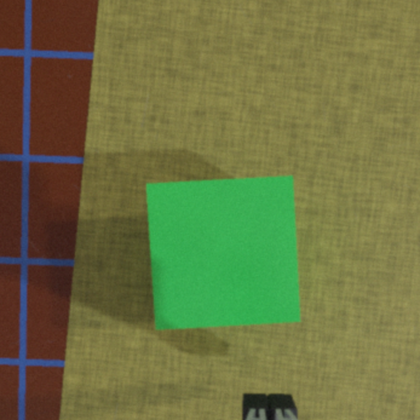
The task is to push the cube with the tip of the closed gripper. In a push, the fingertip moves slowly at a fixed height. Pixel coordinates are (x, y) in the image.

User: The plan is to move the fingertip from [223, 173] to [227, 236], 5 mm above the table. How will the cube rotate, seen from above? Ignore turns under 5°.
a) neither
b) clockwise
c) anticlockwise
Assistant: a
